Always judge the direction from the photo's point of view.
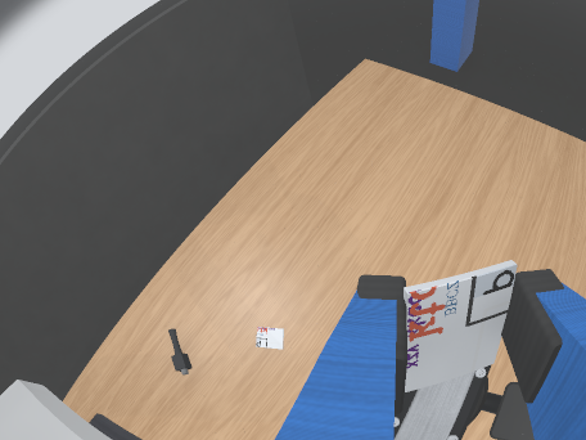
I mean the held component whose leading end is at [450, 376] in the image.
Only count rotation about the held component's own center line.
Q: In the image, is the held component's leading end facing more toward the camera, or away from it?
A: Away

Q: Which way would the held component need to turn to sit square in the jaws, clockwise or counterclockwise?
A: Clockwise

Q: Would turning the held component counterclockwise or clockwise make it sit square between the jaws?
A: Clockwise
